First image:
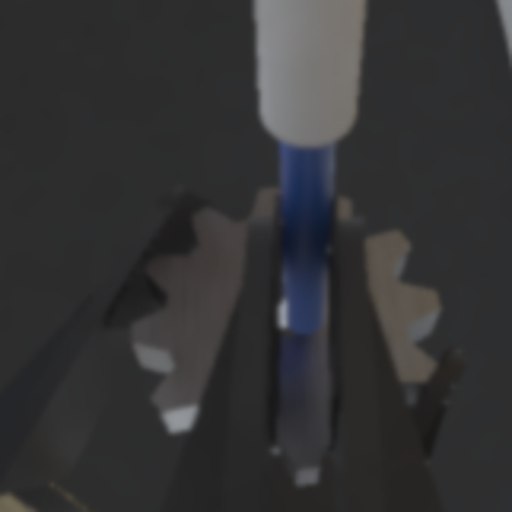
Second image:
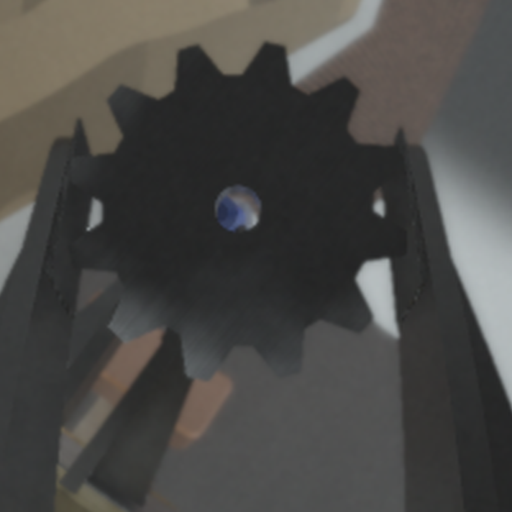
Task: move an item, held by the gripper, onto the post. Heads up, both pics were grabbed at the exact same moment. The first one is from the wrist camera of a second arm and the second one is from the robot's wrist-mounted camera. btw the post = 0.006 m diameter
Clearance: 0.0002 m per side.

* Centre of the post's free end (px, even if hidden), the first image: (304,320)
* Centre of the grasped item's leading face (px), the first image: (286,318)
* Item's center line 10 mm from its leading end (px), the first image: (286,341)
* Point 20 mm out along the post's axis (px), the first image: (303,370)
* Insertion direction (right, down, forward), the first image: [0.01, -0.61, -0.79]
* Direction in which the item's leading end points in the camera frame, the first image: [0.03, -0.57, -0.82]
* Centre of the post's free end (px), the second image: (218,212)
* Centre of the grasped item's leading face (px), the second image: (237,212)
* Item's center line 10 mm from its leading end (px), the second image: (237,208)
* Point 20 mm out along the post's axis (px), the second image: (207,207)
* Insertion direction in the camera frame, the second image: [0.05, 0.20, 0.98]
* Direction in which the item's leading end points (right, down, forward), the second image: [0.01, 0.22, 0.97]
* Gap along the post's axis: 3 mm
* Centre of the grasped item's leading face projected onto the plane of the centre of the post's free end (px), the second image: (238,213)
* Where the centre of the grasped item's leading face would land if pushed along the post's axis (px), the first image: (286,310)
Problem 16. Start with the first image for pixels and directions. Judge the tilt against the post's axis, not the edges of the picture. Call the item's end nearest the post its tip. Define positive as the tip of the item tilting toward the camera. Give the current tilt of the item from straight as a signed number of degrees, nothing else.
3
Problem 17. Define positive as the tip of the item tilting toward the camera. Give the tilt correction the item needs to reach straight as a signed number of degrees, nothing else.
-3
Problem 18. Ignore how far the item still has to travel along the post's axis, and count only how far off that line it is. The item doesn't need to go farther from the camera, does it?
No, it doesn't.
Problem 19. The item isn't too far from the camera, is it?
Yes, it is.
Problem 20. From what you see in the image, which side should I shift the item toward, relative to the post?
The right
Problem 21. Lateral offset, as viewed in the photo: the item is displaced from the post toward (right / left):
Left
